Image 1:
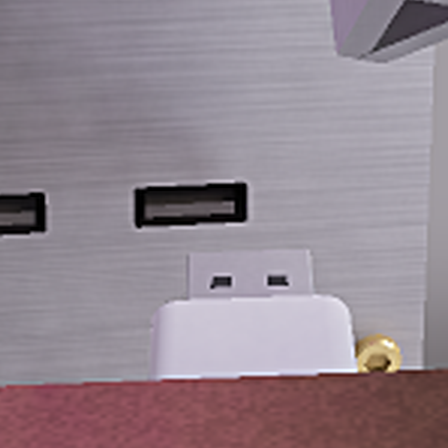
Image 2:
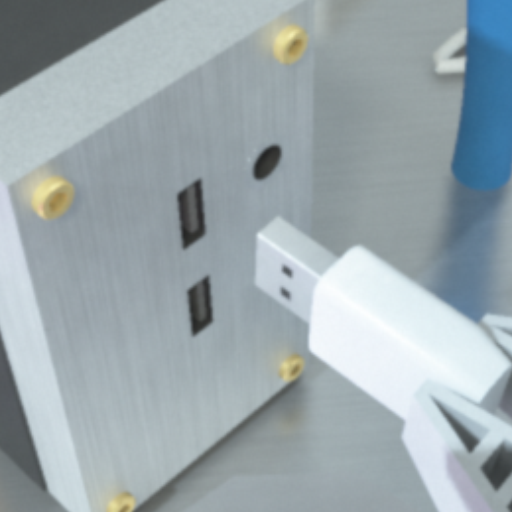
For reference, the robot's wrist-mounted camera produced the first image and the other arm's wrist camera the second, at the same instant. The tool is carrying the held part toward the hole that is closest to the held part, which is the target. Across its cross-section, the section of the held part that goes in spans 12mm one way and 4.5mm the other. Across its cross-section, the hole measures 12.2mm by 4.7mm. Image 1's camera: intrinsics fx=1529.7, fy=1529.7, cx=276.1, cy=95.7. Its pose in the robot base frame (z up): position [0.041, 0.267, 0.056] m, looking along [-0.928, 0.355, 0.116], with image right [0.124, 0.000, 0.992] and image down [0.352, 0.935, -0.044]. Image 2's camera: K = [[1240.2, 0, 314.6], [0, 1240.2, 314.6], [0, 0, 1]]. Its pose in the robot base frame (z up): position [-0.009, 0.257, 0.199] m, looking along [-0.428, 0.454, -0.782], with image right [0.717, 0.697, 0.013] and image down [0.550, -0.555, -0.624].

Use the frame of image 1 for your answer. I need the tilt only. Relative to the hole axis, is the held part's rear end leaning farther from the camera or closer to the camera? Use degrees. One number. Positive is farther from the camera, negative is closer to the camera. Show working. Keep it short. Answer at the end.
If it were straight, the held part would be seen about 28° from end-on
It's seen about 32° from end-on
Its rear end leans 32 - 28 = 4° farther from the camera, so its tip points closer to the camera
So: 4
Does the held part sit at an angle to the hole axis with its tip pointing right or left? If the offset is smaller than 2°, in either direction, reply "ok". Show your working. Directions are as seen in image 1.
Tip at (249, 269)
10 mm back along its center line: (251, 327)
If it were straight, that would be at (260, 318)
The difference has a component of 11.2 px left
At about 10.86 px/mm, that's 11.2 / 10.86 = 1.0 mm
Its rear end leans asin(1.0 / 10) = 6° that way, so its tip points right
So: right
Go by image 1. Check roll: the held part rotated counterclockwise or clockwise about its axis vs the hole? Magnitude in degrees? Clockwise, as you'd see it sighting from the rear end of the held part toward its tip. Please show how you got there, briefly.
Across its tip, its midline runs from (187, 271) to (310, 266)
Matched to the hole, that would run from (187, 269) to (310, 268)
So it's rolled about 2° counterclockwise
So: counterclockwise, 2°
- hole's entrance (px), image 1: (191, 205)
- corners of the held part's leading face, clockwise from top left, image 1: (186, 251), (309, 247), (310, 286), (189, 290)
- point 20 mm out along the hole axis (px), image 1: (206, 293)
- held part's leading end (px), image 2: (265, 250)
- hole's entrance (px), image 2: (191, 214)
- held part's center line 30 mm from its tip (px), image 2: (438, 372)
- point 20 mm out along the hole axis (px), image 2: (288, 288)
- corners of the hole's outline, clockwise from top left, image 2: (176, 193), (201, 177), (206, 234), (182, 250)
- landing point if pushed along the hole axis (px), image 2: (189, 193)
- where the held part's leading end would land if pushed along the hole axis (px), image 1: (233, 202)
